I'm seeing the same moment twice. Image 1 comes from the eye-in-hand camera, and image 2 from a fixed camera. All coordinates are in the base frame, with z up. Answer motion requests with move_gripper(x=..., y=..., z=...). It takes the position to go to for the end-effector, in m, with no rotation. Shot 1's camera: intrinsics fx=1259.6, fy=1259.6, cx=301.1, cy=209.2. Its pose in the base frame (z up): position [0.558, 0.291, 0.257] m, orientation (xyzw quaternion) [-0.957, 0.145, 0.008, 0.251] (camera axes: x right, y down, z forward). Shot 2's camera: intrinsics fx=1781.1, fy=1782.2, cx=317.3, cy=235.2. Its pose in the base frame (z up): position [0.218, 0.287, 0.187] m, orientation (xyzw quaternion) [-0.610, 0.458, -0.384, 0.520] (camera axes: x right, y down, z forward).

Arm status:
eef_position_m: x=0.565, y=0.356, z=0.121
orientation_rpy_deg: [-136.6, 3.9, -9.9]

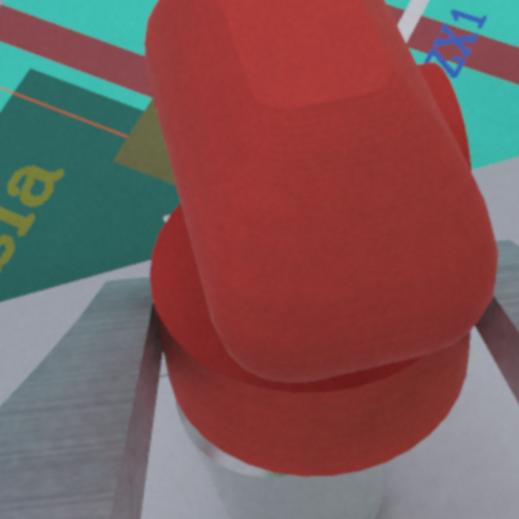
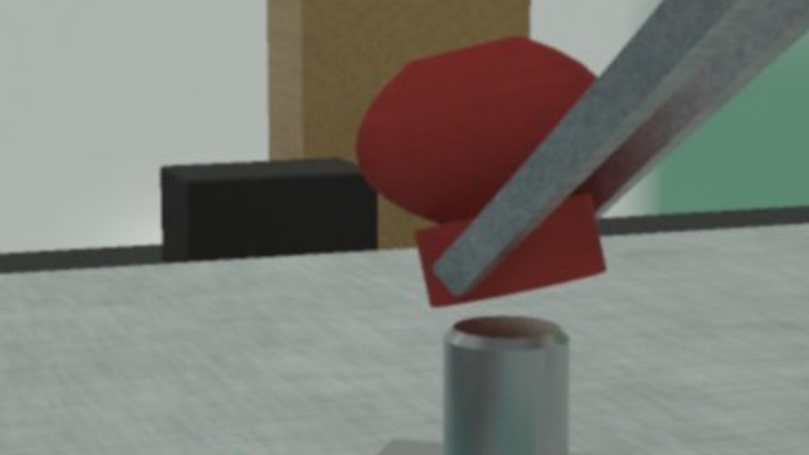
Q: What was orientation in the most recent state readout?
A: [-136.6, 3.9, -9.9]

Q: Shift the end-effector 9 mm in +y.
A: move_gripper(x=0.565, y=0.365, z=0.121)

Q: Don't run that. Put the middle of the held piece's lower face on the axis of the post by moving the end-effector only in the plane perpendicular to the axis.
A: move_gripper(x=0.559, y=0.357, z=0.121)
